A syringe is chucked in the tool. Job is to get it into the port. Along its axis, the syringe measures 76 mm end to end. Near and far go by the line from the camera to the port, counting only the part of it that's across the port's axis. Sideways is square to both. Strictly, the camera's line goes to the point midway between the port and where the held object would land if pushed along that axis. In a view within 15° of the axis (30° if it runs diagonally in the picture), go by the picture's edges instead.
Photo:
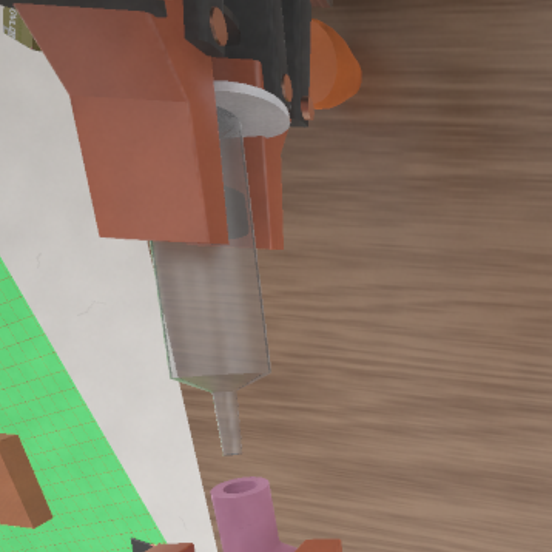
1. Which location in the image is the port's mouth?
(240, 487)

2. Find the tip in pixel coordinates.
(232, 454)

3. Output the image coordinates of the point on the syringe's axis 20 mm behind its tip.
(218, 348)

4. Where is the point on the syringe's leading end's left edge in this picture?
(223, 455)

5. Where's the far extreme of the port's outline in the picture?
(239, 481)

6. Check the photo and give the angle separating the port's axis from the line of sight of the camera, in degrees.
69.6

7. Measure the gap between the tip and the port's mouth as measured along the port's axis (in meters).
0.0070

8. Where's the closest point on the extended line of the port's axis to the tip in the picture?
(233, 453)

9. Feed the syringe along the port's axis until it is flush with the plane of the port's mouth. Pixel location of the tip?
(239, 487)

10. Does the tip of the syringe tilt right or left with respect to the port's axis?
Left

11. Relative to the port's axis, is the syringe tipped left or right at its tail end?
Right

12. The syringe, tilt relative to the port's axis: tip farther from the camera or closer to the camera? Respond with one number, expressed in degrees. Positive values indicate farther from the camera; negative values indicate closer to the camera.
-11.7
